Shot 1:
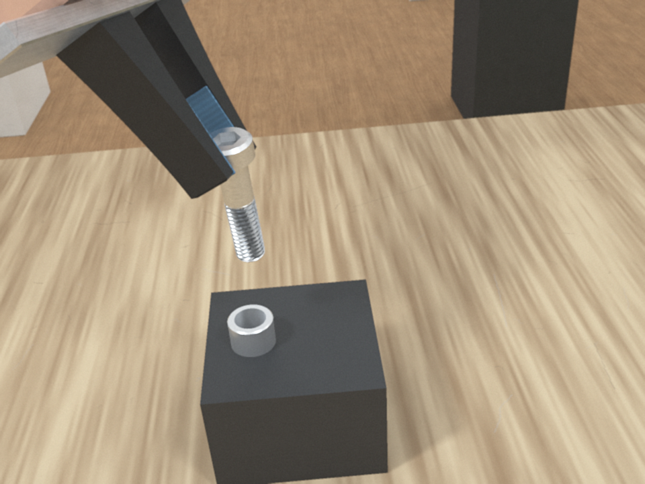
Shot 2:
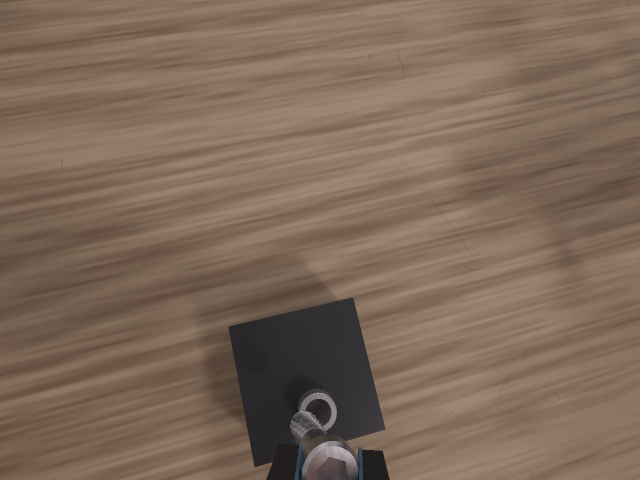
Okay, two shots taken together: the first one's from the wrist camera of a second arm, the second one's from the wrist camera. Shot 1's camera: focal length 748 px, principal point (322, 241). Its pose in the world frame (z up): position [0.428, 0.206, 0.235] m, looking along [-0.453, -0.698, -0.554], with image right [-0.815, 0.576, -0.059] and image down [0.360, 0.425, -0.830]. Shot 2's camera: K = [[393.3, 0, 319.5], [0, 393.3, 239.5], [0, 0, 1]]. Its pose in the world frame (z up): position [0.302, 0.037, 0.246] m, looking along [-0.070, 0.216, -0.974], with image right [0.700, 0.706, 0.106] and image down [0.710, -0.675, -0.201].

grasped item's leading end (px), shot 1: (250, 253)
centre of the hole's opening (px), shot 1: (250, 318)
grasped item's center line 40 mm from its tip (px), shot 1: (229, 152)
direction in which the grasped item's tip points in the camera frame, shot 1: [0.11, 0.77, 0.63]
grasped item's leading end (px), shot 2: (303, 424)
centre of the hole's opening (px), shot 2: (318, 412)
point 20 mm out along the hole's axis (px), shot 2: (324, 425)
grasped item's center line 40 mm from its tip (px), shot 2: (328, 467)
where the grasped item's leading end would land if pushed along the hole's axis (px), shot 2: (300, 410)
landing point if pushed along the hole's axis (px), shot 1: (257, 304)

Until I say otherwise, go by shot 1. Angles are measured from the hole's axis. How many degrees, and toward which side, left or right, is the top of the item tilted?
4 degrees, left

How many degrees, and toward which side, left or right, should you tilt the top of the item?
4 degrees, right

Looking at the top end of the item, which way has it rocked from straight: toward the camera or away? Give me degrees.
Toward the camera, 5°

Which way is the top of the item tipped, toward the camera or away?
toward

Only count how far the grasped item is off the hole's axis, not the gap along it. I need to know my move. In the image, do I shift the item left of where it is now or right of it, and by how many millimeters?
Left of it, 3.3 mm

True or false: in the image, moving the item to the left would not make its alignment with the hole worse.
True

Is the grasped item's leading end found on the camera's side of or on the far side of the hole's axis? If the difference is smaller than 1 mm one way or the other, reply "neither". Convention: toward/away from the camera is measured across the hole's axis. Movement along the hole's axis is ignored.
far side

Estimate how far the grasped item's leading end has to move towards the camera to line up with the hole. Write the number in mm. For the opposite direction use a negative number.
+7.0
